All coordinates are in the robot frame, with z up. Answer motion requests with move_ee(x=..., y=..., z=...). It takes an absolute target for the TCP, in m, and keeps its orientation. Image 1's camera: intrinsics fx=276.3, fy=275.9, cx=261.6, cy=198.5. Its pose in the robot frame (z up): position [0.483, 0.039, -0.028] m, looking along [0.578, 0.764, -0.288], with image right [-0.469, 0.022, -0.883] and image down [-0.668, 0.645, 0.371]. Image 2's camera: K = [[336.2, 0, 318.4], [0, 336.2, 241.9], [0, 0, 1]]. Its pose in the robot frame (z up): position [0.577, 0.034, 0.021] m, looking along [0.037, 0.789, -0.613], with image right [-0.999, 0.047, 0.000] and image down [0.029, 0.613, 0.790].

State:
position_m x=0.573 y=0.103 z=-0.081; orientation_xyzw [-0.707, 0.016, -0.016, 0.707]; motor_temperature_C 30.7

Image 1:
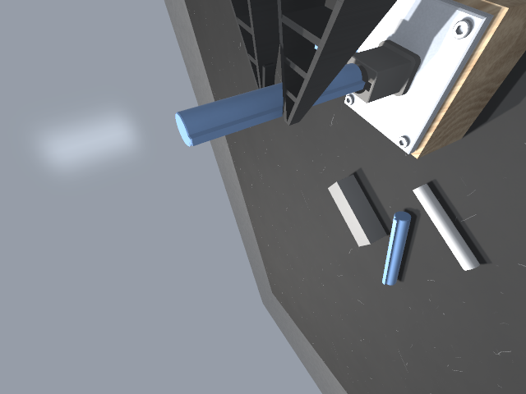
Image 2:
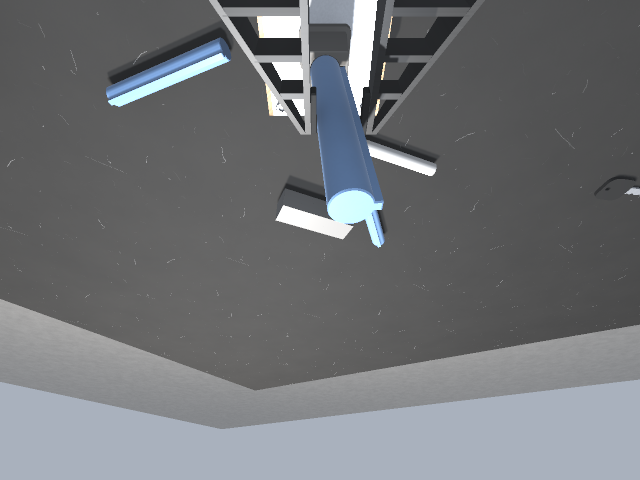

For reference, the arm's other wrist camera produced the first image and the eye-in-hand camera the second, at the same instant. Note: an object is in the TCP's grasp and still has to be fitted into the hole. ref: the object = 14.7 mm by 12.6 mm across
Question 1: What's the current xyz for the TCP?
x=0.573 y=0.103 z=-0.081

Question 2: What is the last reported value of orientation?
[-0.707, 0.016, -0.016, 0.707]

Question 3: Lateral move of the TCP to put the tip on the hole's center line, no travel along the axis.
move_ee(x=0.573, y=0.105, z=-0.081)
